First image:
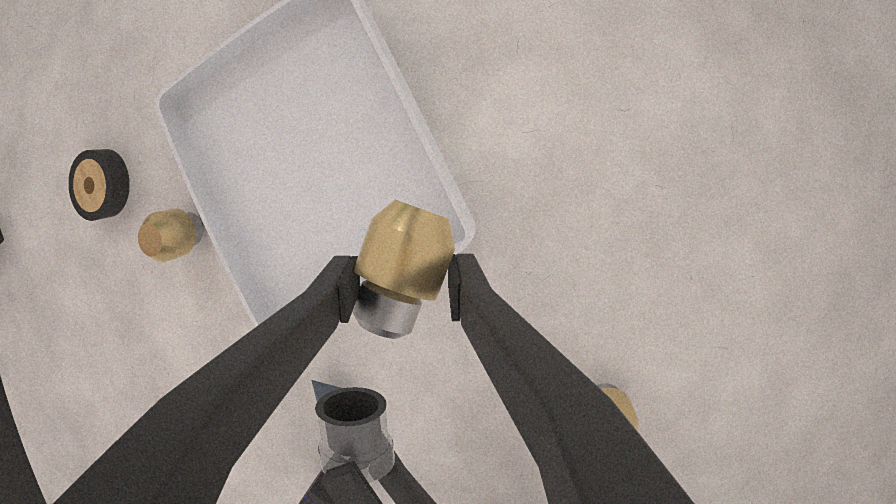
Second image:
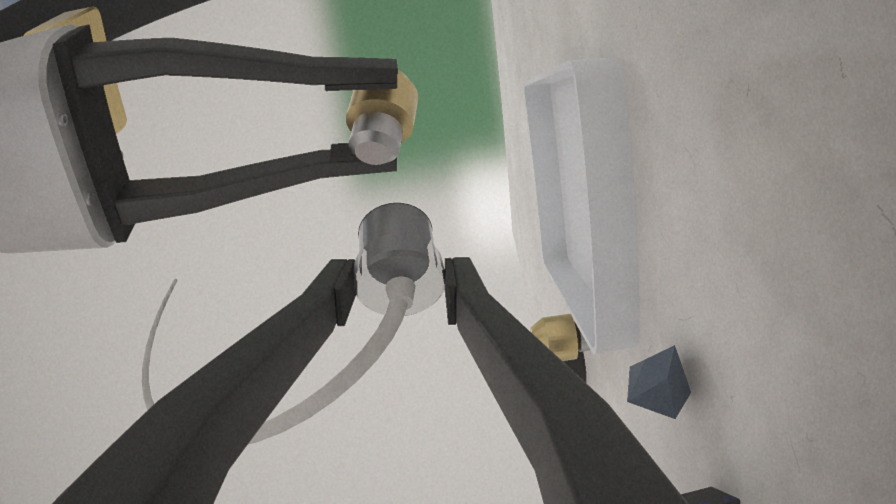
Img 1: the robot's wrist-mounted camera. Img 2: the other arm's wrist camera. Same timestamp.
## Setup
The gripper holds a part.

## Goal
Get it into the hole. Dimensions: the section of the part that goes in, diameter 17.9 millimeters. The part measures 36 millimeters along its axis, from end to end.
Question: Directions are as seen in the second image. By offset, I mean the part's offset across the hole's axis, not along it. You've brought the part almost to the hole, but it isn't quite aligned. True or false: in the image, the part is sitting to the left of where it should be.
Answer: True

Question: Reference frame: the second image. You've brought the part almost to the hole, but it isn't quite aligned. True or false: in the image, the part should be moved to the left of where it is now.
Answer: False

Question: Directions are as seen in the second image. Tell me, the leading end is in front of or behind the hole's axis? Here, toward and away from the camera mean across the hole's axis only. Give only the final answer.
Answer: In front

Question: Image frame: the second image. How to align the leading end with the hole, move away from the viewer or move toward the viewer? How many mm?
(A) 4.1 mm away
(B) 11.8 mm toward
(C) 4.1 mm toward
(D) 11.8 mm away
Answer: D

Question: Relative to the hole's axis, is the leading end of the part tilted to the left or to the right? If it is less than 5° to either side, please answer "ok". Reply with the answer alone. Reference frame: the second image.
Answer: Left

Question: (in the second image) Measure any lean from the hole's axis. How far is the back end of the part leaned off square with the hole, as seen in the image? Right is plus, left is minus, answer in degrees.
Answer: 11°

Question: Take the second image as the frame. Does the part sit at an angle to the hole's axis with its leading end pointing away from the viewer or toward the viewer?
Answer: Away

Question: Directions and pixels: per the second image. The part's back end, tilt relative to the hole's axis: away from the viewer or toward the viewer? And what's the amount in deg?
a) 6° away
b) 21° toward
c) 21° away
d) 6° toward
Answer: b
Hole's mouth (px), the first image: (350, 405)
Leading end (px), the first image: (379, 329)
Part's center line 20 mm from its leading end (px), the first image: (402, 263)
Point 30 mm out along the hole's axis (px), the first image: (342, 320)
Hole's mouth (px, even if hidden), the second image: (395, 233)
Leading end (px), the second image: (372, 153)
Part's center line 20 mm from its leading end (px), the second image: (381, 111)
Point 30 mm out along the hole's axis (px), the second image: (391, 181)
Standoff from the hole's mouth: 29.9 mm
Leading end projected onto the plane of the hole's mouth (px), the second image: (373, 203)
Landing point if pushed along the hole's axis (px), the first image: (385, 416)
